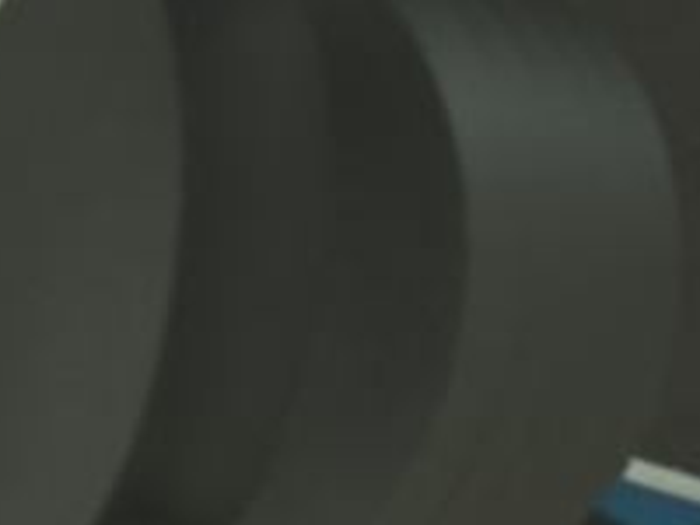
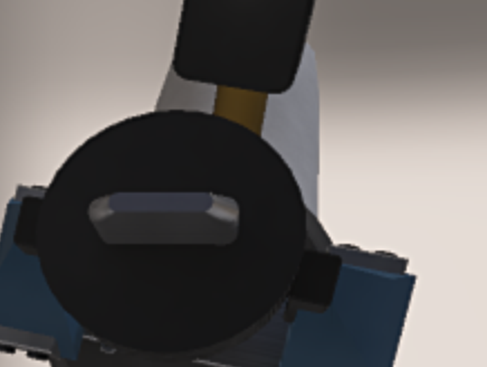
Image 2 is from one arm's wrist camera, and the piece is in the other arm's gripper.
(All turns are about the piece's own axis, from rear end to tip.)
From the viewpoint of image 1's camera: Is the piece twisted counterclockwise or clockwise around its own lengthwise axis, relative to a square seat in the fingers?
Clockwise

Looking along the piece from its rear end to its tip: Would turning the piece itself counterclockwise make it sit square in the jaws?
Yes
